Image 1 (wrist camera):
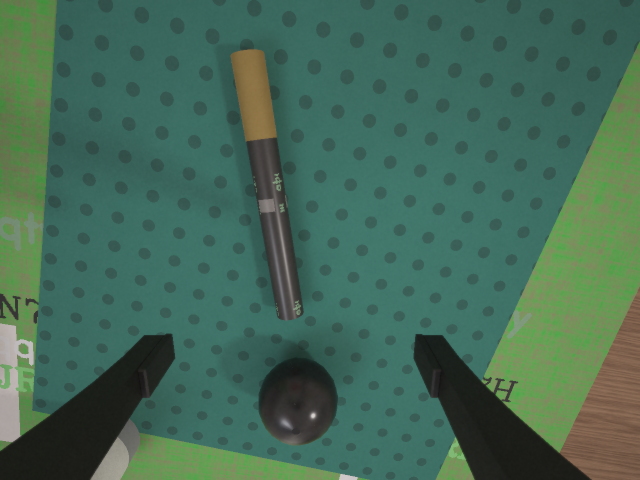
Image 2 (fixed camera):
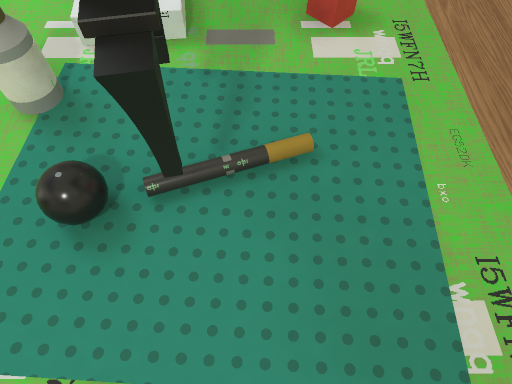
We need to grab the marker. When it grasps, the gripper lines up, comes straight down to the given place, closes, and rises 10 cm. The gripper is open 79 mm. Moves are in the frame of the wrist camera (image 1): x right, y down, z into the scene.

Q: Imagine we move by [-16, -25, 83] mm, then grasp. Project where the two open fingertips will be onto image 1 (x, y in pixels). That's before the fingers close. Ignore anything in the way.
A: [207, 257] and [346, 258]

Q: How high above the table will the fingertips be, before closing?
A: 7 mm

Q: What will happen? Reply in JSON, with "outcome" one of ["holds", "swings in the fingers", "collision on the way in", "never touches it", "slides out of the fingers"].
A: {"outcome": "holds"}
